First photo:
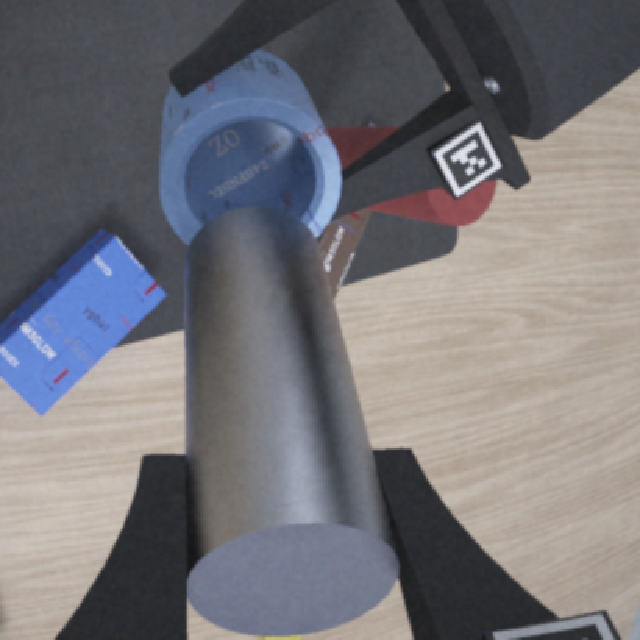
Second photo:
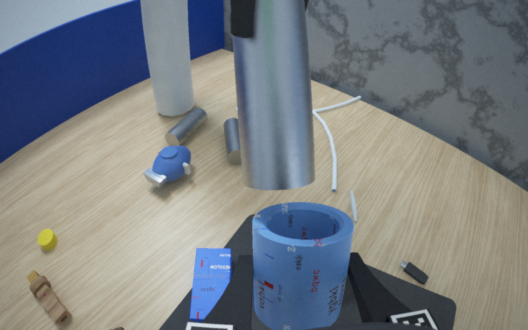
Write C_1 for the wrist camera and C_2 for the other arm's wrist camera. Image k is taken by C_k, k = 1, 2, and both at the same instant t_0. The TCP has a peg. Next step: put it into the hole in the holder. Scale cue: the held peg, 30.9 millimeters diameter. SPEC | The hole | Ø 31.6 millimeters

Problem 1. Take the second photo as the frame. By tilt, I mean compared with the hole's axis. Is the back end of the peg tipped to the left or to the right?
left
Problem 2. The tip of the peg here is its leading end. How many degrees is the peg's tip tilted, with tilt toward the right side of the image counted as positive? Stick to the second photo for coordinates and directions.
4°
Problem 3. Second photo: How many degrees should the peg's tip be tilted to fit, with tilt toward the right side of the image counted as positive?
-4°
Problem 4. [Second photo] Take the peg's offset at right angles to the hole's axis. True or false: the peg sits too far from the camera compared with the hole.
True
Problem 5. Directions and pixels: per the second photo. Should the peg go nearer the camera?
Yes
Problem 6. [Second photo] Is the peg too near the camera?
No
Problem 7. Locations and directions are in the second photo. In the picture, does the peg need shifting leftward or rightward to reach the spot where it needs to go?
It needs shifting rightward.
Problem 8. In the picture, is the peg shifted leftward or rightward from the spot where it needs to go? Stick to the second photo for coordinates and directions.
It's shifted leftward.
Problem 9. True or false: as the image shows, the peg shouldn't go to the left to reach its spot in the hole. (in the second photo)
True
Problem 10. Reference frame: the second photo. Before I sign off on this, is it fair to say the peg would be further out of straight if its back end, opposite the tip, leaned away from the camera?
Yes
